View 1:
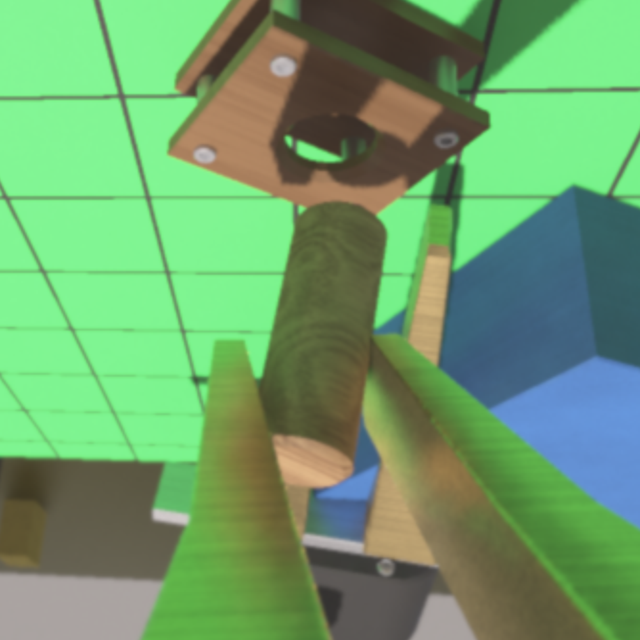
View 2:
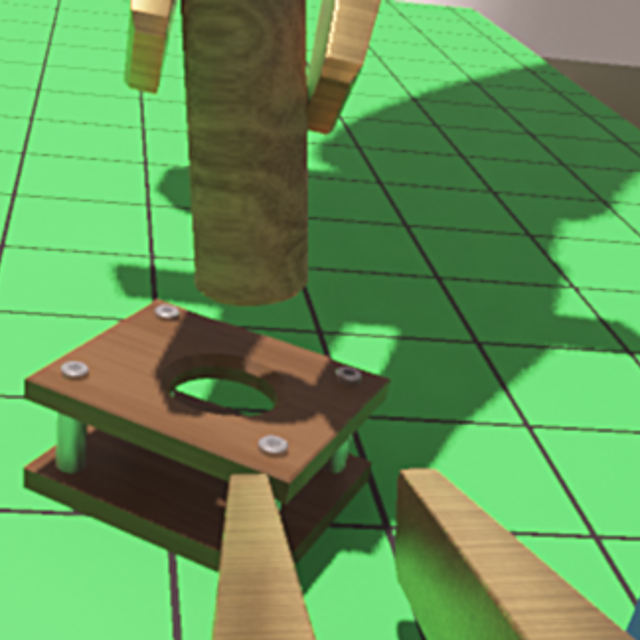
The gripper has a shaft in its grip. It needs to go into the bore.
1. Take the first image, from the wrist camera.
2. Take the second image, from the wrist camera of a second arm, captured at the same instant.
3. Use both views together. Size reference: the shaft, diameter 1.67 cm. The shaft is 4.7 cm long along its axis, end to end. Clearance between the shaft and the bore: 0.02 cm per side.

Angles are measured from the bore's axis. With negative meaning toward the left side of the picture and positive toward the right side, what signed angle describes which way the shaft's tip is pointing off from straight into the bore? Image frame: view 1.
+8°

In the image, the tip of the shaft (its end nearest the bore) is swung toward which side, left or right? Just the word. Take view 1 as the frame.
right

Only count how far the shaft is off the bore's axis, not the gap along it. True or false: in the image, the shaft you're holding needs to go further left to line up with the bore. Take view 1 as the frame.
True

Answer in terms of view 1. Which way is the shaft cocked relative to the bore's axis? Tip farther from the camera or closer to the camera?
farther

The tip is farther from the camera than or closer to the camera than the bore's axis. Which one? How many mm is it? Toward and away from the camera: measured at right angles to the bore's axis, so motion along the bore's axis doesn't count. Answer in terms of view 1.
0.8 mm farther
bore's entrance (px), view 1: (330, 150)
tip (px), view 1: (341, 227)
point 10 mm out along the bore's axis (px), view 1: (330, 194)
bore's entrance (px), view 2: (224, 383)
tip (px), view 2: (251, 288)
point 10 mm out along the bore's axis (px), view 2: (232, 325)
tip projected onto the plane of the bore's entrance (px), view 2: (238, 386)
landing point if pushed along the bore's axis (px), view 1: (341, 152)
